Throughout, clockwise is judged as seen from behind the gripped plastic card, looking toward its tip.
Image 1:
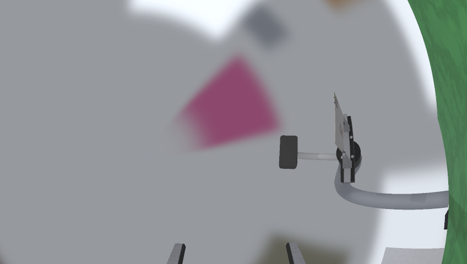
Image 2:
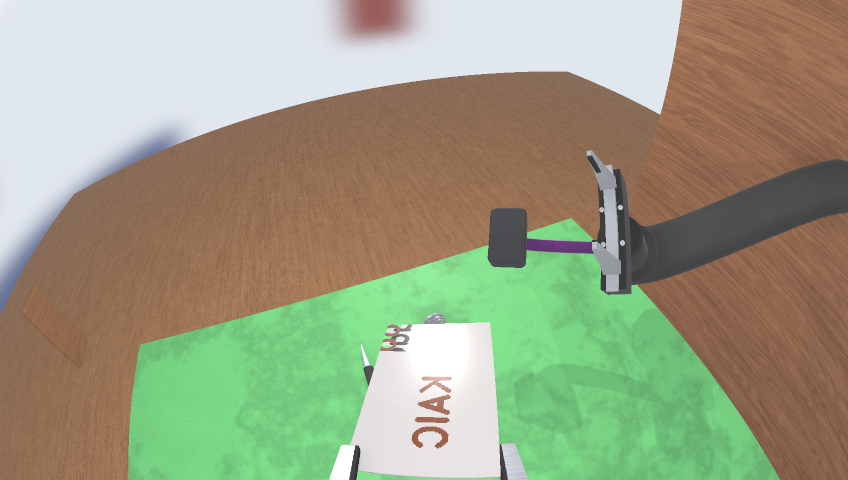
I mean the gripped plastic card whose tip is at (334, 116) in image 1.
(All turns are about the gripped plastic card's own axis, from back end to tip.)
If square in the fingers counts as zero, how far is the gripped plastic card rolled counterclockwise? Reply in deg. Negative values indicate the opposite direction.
5
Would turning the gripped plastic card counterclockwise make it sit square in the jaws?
No
